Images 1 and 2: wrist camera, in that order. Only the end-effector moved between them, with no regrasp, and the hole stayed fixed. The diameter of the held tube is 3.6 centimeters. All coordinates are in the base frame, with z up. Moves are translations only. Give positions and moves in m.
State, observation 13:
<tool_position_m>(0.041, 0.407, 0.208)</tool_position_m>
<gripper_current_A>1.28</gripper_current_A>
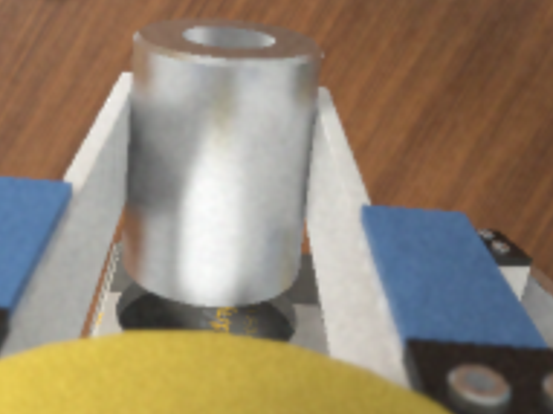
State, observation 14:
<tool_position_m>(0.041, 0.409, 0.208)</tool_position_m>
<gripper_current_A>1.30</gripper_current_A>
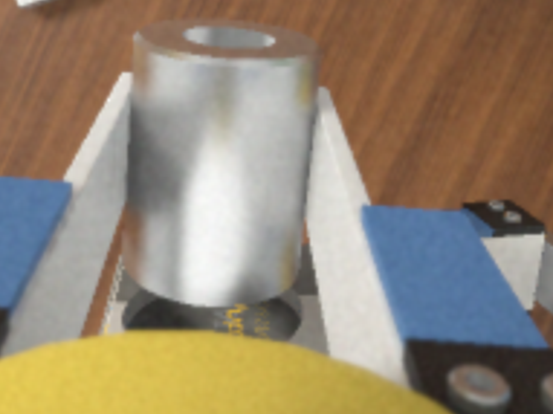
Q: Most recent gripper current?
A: 1.30 A
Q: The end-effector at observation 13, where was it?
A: (0.041, 0.407, 0.208)
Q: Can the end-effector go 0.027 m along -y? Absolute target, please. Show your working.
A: Now at (0.041, 0.409, 0.208)
Move by (0.000, -0.027, 0.000)
x: 0.041 + 0.000 = 0.041
y: 0.409 - 0.027 = 0.382
z: 0.208 + 0.000 = 0.208
Answer: (0.041, 0.382, 0.208)
